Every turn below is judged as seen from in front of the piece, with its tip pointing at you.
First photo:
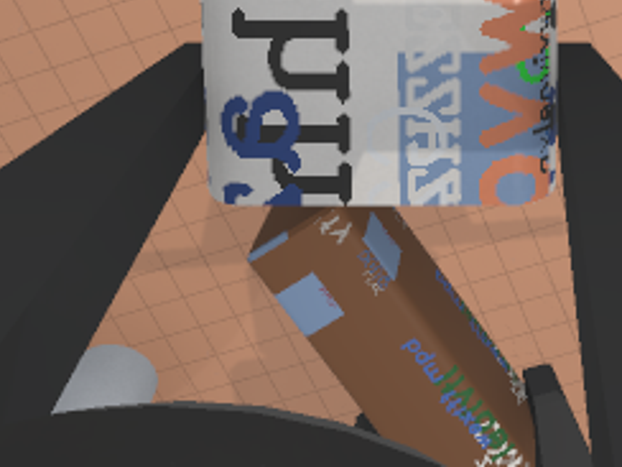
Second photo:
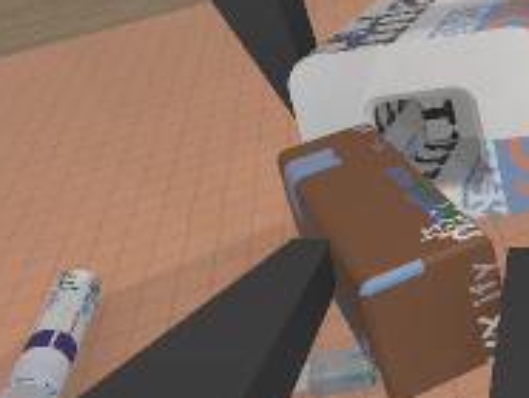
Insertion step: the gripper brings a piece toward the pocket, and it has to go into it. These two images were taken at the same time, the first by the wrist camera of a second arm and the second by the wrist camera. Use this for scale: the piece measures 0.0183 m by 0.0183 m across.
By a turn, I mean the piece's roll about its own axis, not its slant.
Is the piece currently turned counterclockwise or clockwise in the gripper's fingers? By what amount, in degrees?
14.4° clockwise
